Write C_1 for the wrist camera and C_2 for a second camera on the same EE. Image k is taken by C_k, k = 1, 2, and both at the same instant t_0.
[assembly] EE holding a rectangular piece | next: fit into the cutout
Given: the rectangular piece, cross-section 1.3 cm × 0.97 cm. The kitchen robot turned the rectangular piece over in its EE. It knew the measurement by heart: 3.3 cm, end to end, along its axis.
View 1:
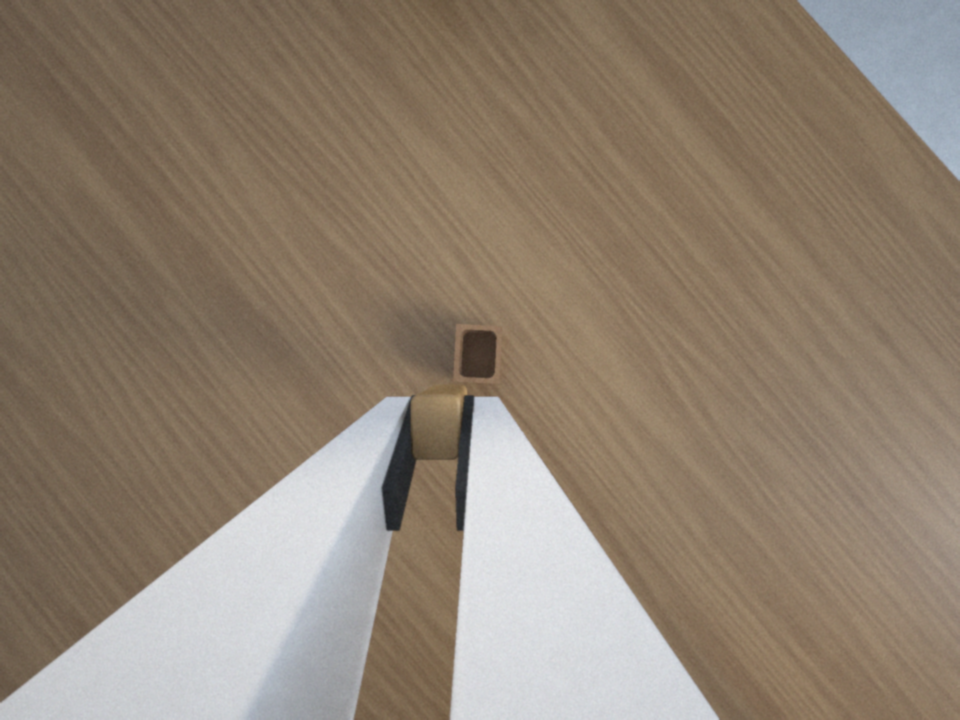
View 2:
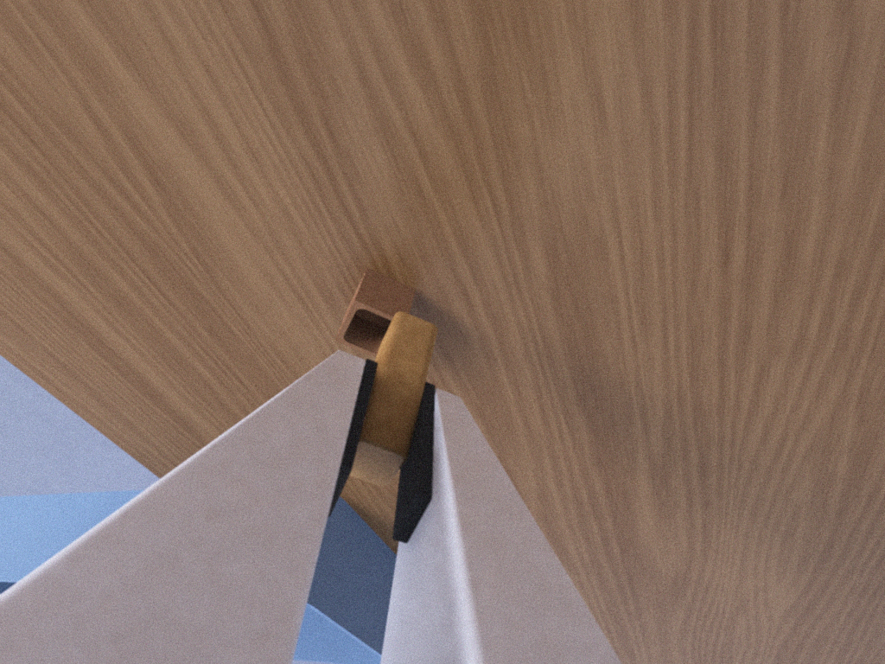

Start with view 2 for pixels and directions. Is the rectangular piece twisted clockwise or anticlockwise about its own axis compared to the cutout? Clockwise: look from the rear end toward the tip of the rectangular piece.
anticlockwise
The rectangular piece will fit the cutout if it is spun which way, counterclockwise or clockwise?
clockwise
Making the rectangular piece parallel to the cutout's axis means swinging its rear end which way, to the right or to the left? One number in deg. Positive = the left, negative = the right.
-1
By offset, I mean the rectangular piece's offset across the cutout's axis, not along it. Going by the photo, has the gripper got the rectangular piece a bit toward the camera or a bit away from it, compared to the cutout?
A bit toward the camera, 14.0 mm.
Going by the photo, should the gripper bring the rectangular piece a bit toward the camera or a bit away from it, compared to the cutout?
A bit away from the camera, 14.0 mm.
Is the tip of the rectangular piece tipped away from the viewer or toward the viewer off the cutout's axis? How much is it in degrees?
away, 2°
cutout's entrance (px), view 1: (477,353)
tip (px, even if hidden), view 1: (448,408)
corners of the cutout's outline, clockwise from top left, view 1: (460,329), (497,330), (494,378), (458,376)
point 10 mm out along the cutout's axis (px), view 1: (476,352)
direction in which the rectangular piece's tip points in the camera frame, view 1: [0.00, -0.02, 1.00]
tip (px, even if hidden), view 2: (409,335)
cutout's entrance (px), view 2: (369,332)
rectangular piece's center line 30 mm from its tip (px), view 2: (375,452)
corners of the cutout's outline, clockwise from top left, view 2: (358,306), (399,324), (379,355), (341,339)
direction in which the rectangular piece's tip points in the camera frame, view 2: [0.16, -0.69, 0.71]
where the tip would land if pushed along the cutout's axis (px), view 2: (417,304)
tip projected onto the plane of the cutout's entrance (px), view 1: (452,405)
